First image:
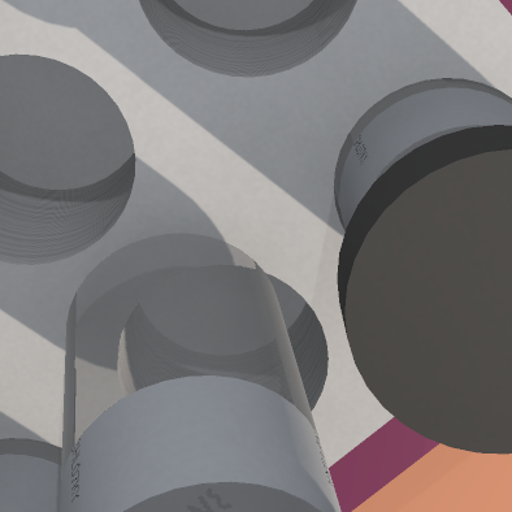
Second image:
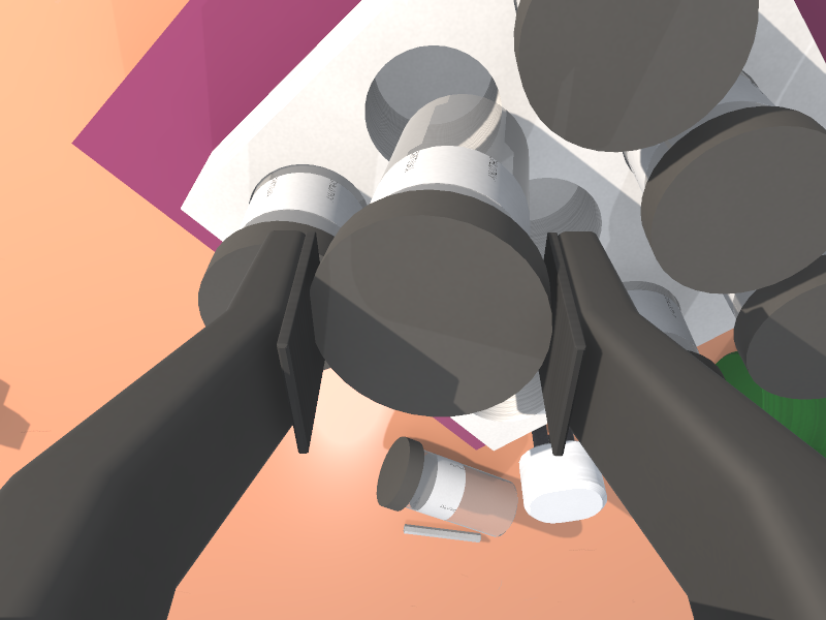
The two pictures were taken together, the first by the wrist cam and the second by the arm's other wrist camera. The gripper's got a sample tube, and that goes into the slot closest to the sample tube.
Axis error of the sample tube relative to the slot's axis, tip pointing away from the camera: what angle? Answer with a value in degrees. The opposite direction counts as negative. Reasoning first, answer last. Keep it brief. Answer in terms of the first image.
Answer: Tip at (173, 323)
30 mm back along its center line: (197, 504)
If it were straight, that would be at (159, 478)
The difference has a component of 26.9 px away from the camera
At about 9.33 px/mm, that's 26.9 / 9.33 = 2.9 mm
Its rear end leans asin(2.9 / 30) = 6° that way, so its tip points toward the camera
=> -6
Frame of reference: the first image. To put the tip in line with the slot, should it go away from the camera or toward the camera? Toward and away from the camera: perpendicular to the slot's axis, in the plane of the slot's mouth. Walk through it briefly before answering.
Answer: The first image: tip at (173, 323), slot at (223, 362)
The second image: tip at (462, 158), slot at (433, 115)
Let g be the gap along the axis, d the offset away from the first image's camera, and s the offset to the right in the first image
s ≈ -6.2 mm
In the first image it looks -4.5 mm out along the axis: 0.5 g + 0.87 d + 0.04 s = -4.5
In the second image it looks 8.1 mm out along the axis: 0.4 g - 0.91 d - 0.05 s = 8.1
Solving: g = 3.6 mm, d = -7.0 mm
=> away
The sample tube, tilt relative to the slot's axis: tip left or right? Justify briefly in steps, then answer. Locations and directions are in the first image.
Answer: Tip at (173, 323)
30 mm back along its center line: (197, 504)
If it were straight, that would be at (159, 478)
The difference has a component of 38.3 px right
At about 10.66 px/mm, that's 38.3 / 10.66 = 3.6 mm
Its rear end leans asin(3.6 / 30) = 7° that way, so its tip points left
=> left
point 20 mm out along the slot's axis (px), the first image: (223, 459)
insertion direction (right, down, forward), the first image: [-0.02, -0.23, 0.97]
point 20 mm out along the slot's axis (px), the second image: (433, 164)
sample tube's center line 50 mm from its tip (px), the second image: (433, 297)
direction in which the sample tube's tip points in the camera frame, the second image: [0.14, -0.56, 0.82]
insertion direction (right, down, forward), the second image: [0.02, -0.65, 0.76]
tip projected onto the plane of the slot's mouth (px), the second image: (462, 150)
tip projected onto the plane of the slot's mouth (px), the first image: (175, 309)
